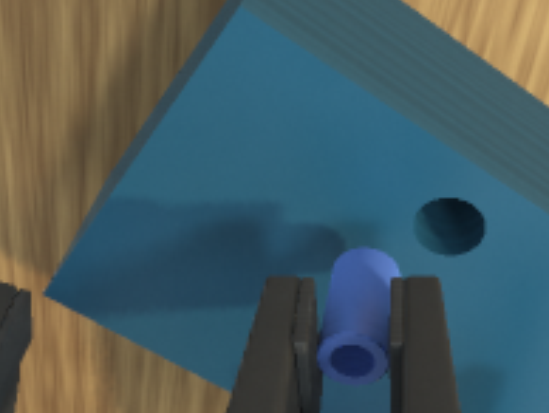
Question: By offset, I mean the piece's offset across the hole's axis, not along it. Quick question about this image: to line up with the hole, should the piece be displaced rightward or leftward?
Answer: It should be displaced rightward.
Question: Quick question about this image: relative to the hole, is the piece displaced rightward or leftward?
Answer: It's displaced leftward.
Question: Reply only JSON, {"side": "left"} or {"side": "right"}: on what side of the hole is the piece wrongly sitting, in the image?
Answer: {"side": "left"}
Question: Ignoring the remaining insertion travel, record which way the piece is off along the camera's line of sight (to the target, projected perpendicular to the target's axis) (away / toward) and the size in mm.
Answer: Away, 6 mm
